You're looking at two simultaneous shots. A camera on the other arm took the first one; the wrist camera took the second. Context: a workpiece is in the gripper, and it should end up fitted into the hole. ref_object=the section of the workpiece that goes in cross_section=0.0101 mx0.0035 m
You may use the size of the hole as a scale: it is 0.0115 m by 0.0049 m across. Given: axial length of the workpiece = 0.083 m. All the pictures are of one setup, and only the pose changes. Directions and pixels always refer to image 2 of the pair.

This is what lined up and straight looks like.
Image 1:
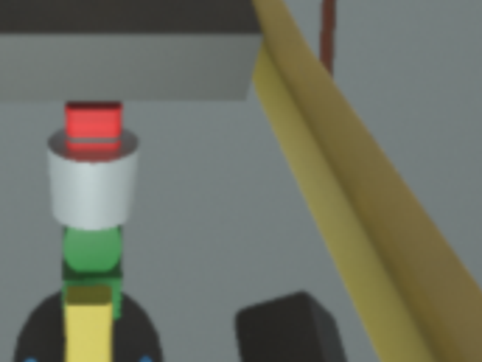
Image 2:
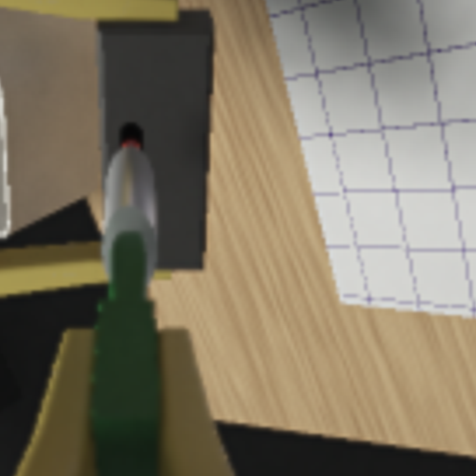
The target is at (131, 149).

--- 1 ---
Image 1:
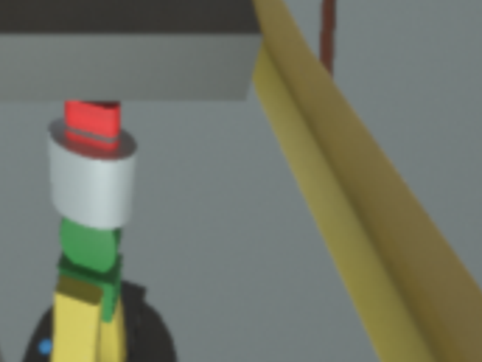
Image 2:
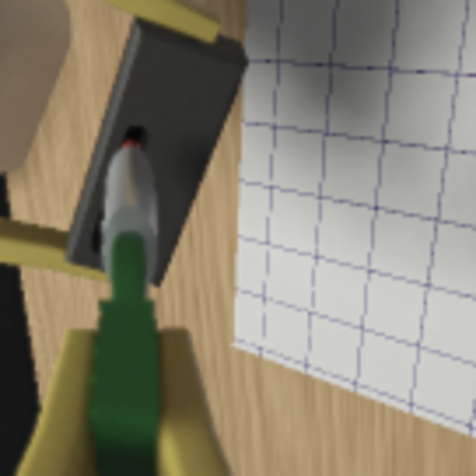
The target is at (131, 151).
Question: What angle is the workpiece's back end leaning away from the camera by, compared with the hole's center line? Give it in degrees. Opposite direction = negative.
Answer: 0
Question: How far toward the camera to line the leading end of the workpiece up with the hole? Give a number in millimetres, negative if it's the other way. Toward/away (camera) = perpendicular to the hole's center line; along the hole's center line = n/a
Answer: 0
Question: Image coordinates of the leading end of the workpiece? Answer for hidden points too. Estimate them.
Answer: (131, 164)
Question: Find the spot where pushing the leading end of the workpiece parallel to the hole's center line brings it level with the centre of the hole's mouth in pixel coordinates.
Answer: (131, 152)
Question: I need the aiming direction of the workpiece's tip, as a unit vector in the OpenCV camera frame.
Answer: [-0.03, -0.58, 0.81]

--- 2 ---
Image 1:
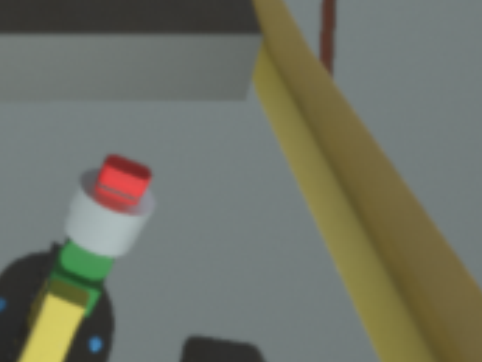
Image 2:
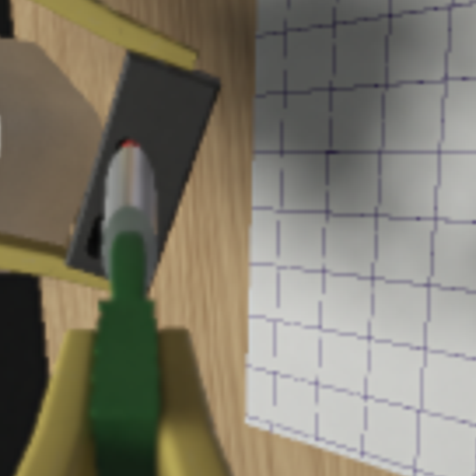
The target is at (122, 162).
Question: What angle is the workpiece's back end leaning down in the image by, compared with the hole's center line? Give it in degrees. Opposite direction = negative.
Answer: 11
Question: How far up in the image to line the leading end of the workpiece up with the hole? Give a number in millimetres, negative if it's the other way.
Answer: -6
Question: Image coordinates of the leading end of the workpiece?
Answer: (131, 164)
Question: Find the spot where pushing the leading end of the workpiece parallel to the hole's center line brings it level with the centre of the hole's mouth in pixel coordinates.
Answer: (139, 136)
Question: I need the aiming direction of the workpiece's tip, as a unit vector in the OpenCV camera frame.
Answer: [-0.03, -0.58, 0.81]

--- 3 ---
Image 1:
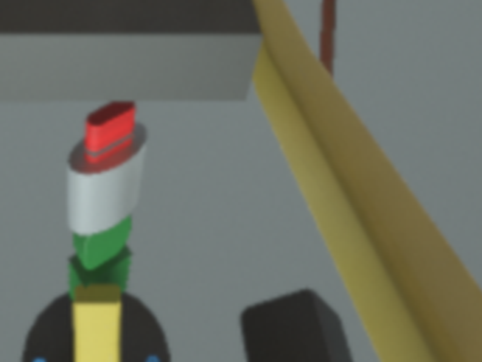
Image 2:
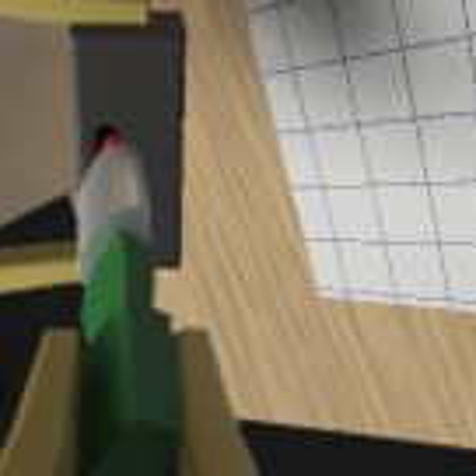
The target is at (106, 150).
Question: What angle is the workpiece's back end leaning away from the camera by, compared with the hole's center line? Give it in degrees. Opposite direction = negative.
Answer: 1
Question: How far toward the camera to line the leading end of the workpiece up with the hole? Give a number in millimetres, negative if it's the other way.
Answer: -3
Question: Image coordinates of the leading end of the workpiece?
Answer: (107, 156)
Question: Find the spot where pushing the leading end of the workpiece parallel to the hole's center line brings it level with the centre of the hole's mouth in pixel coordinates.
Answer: (107, 136)
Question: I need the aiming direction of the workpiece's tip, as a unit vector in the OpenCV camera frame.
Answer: [-0.09, -0.60, 0.79]

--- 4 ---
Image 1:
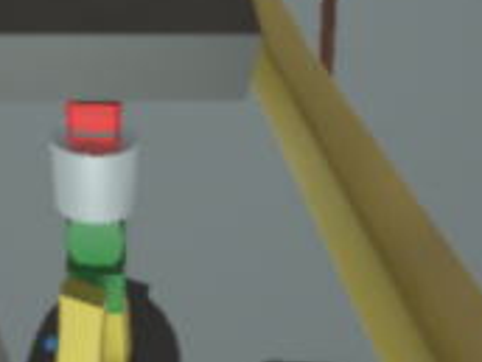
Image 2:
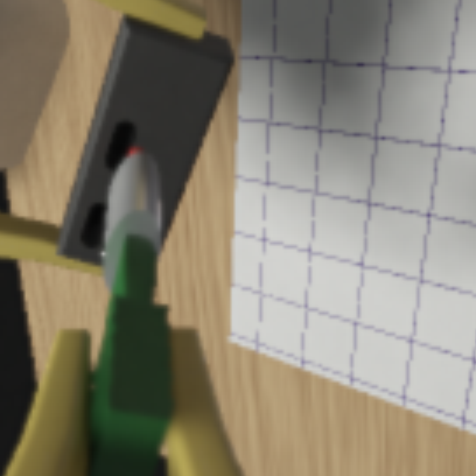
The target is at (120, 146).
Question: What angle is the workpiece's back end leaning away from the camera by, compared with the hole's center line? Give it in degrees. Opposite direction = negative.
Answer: -1
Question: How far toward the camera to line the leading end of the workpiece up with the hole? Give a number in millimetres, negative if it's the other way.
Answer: 1
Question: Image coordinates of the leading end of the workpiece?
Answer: (134, 170)
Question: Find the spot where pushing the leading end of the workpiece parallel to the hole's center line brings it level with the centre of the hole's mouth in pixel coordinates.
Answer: (134, 151)
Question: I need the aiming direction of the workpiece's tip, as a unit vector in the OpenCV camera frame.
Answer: [-0.02, -0.57, 0.82]

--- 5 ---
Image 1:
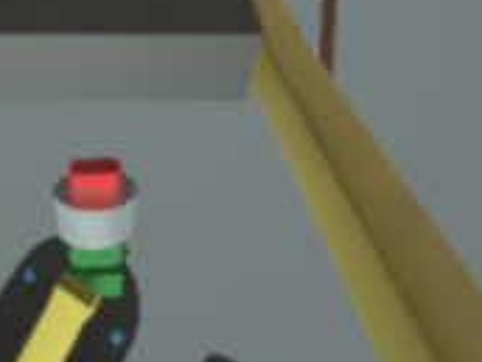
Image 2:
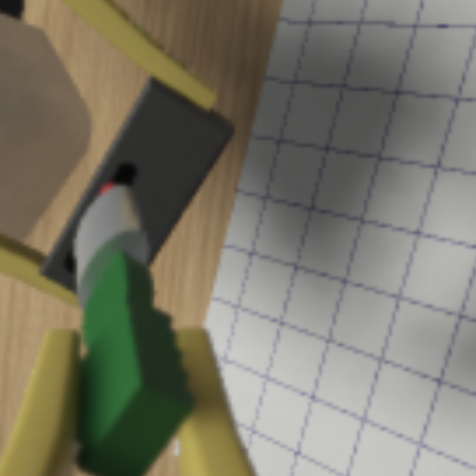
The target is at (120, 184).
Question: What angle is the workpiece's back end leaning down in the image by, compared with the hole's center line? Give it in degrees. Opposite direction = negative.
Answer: 4
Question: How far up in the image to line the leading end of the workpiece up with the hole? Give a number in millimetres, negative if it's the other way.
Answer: -1
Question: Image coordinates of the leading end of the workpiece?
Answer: (103, 205)
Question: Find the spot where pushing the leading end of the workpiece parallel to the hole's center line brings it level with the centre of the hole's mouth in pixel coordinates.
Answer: (114, 179)
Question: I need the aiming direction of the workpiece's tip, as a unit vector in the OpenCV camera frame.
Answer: [-0.11, -0.47, 0.88]
